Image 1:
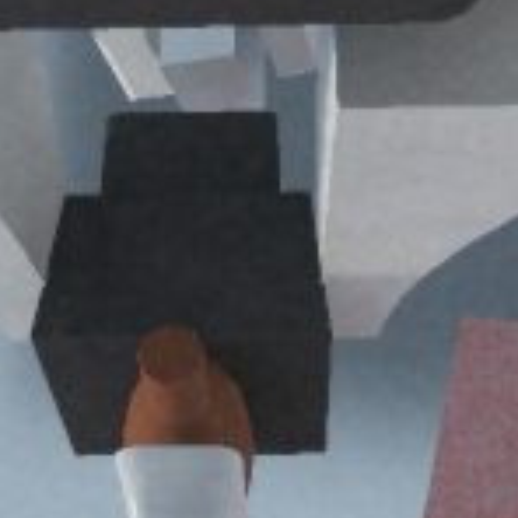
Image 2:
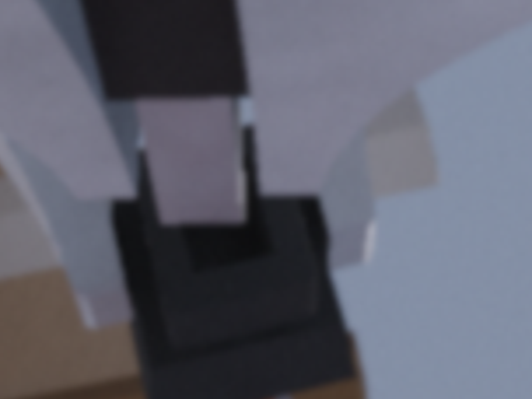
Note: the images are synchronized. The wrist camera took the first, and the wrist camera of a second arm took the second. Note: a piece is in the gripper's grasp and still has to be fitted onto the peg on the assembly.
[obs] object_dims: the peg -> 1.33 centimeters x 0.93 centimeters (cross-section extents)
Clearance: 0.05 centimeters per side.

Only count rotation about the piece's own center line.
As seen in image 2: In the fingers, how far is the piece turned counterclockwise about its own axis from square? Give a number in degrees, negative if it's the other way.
0
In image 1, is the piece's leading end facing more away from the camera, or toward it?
away
